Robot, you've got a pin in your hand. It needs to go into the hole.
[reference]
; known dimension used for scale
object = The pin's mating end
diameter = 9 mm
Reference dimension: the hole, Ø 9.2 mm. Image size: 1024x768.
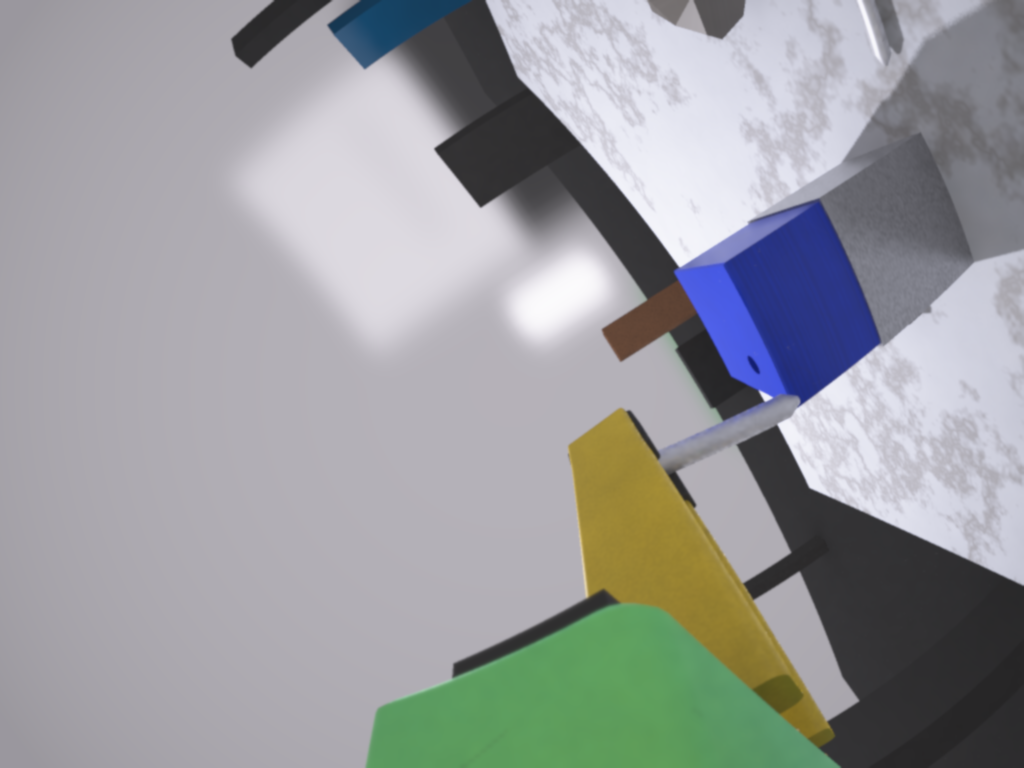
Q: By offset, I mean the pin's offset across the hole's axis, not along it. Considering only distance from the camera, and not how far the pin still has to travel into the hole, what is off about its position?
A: It is too close to the camera

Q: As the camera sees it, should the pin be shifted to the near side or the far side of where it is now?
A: the far side

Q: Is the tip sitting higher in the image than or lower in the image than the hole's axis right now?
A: Lower

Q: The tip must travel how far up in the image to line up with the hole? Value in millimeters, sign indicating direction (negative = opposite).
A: +20.8

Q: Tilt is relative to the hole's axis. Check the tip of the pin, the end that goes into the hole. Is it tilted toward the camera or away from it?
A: Away from it

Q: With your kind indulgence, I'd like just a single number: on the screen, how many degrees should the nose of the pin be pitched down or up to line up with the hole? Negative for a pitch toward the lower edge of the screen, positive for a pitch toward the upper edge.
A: +8°

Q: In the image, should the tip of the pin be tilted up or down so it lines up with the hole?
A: up
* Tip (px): (797, 399)
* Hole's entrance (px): (753, 365)
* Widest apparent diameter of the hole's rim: 22 px
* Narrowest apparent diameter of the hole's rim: 6 px
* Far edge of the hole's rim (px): (751, 367)
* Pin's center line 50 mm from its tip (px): (673, 458)
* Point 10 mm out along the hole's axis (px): (735, 377)
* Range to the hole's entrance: 19.6 cm
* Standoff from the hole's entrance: 2.2 mm
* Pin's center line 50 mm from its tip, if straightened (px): (681, 477)
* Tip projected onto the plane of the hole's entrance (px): (802, 396)
